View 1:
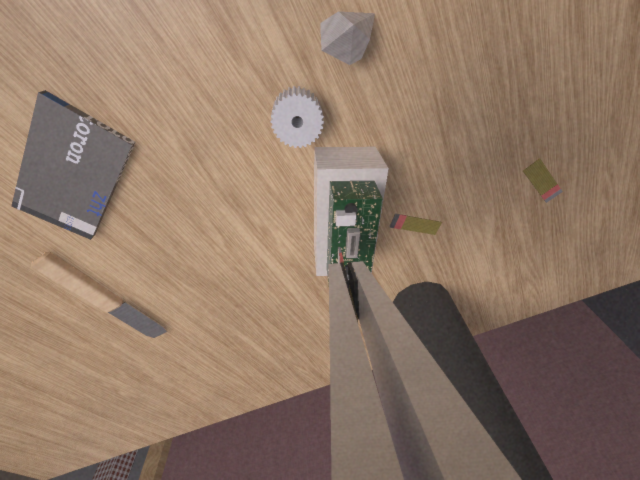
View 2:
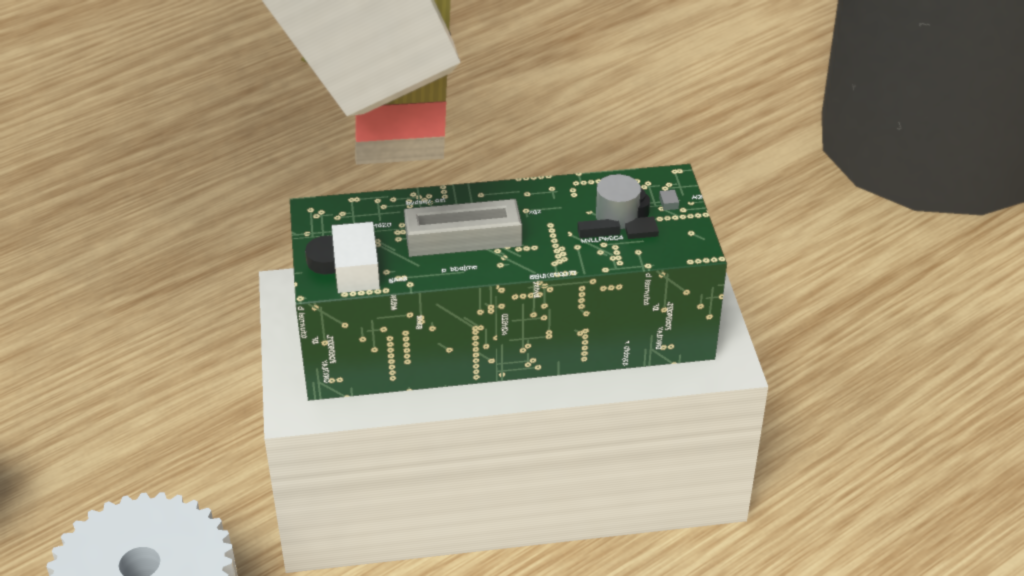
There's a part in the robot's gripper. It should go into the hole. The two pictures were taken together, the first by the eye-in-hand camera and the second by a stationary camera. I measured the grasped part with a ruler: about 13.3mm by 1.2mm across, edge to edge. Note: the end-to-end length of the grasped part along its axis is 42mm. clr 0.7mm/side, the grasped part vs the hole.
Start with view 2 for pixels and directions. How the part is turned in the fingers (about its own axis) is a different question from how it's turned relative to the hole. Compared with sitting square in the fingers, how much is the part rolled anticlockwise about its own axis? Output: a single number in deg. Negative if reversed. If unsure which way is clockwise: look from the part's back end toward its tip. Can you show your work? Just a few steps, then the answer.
Across its tip, its midline runs from [355, 162] to [443, 156]
Square in the fingers, that would run from [355, 162] to [443, 156]
So it's rolled about 0°
Answer: 0
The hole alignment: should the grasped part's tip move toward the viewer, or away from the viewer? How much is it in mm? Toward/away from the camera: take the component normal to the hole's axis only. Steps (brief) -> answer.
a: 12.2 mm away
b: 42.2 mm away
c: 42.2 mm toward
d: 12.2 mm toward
View 2: tip at [399, 159], hole at [462, 215]
View 1: tip at [339, 256], hole at [353, 246]
Let g be the gap along the axis, d the offset away from view 2's camera, and s the offset to the right in view 2
s ≈ -9.5 mm
In view 2 it looks 8.6 mm out along the axis: 0.77 g + 0.64 d + 0.02 s = 8.6
In view 1 it looks -8.2 mm across the axis (right is positive): 0.94 d - 0.34 s = -8.2
Solving: g = 21.5 mm, d = -12.2 mm
Answer: a
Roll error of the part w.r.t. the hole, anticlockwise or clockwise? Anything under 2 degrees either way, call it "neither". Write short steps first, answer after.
Across its tip, its midline runs from [355, 162] to [443, 156]
Matched to the hole, that would run from [355, 160] to [443, 158]
So it's rolled about 4° anticlockwise
Answer: Anticlockwise
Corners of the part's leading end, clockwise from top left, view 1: [337, 247], [340, 247], [340, 265], [338, 265]
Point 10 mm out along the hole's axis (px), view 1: [355, 257]
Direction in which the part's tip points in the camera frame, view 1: [-0.12, -0.66, 0.74]
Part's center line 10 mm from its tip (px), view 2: [401, 102]
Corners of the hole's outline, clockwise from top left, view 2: [417, 214], [505, 206], [507, 216], [419, 224]
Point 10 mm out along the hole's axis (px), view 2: [461, 167]
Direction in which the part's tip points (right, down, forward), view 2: [-0.07, 0.78, 0.62]
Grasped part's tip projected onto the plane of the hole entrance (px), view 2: [406, 265]
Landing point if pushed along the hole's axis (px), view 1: [334, 232]
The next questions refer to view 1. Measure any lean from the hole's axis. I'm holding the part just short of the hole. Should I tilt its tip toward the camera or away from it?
Away from the camera.
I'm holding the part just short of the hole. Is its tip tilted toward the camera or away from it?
Toward the camera.
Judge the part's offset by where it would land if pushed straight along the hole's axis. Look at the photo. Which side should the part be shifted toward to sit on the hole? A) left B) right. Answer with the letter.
B
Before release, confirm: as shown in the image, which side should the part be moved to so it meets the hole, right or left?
Right
